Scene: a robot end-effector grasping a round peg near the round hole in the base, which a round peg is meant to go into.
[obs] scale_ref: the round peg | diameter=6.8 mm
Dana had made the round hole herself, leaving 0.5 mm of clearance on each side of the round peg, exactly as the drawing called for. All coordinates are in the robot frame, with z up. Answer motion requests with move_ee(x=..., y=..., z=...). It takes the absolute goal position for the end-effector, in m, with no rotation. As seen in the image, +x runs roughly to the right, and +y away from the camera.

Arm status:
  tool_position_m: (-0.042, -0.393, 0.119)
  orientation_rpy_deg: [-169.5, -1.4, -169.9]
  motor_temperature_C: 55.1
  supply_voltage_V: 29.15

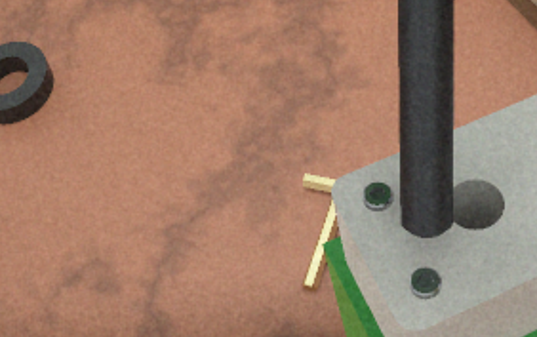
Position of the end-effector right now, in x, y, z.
(-0.042, -0.393, 0.119)
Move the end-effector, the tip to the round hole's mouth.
move_ee(x=-0.036, y=-0.387, z=0.118)
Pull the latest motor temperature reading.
55.1 C
